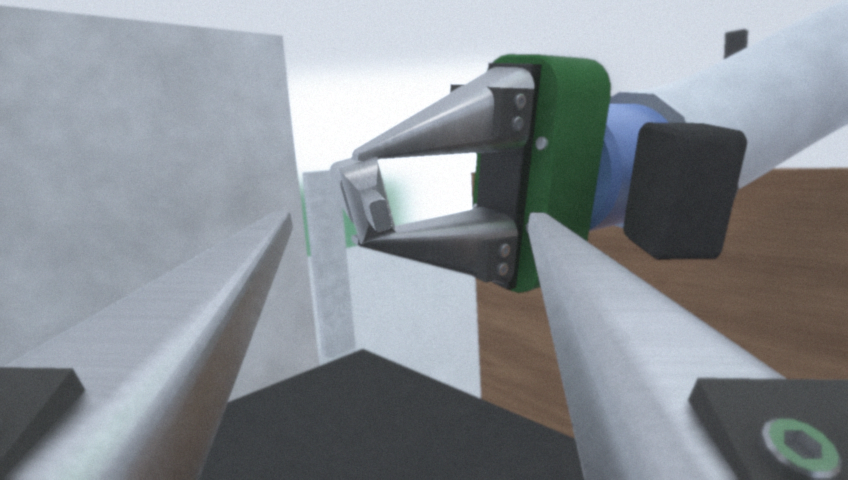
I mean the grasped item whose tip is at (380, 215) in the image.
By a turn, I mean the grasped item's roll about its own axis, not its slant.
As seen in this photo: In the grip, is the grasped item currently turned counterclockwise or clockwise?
Counterclockwise

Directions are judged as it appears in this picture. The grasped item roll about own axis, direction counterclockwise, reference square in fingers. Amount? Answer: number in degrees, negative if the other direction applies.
15

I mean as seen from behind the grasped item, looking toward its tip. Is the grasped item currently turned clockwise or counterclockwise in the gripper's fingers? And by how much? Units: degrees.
15° clockwise

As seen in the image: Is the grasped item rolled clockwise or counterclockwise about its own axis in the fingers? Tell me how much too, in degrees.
15° counterclockwise
